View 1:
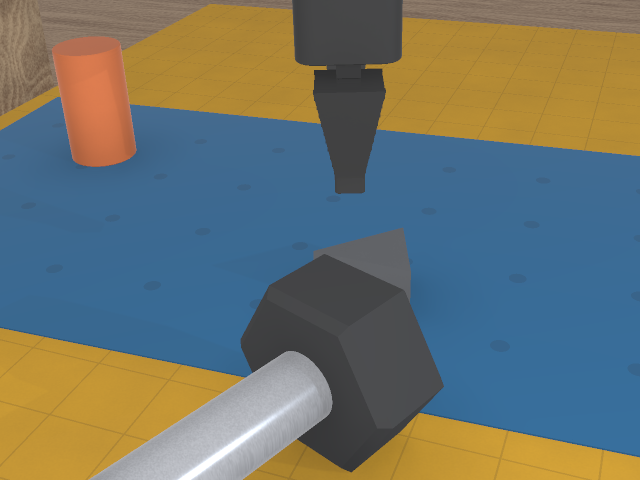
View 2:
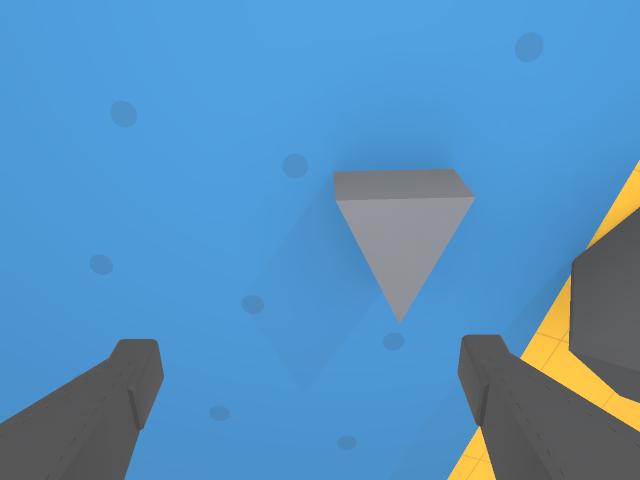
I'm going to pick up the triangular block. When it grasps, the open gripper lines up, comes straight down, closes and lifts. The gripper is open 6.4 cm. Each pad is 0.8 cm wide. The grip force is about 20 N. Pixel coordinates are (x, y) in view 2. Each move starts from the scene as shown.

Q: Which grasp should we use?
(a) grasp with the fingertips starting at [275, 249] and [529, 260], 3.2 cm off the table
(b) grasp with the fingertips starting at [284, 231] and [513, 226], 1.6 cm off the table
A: (b)

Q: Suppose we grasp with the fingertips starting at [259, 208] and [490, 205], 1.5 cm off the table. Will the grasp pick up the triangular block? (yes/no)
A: yes

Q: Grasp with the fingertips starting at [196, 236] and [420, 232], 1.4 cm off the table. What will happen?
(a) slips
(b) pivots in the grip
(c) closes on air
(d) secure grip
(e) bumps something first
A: e

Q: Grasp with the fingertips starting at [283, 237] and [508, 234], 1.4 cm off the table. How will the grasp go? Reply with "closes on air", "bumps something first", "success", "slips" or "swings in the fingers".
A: success

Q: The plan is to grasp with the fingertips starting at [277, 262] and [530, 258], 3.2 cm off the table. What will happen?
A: A finger catches its edge, and pushes it aside.

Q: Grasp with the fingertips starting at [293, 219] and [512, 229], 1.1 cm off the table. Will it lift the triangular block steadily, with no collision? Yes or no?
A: Yes

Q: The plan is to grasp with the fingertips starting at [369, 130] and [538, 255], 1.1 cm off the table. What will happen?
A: A finger hits the dumbbell on the way in.

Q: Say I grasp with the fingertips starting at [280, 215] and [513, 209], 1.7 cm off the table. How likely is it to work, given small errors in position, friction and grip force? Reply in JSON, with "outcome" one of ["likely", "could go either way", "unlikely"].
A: {"outcome": "likely"}

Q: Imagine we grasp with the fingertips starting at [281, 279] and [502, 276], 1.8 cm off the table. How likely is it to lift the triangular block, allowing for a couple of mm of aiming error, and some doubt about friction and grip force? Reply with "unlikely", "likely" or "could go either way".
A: likely
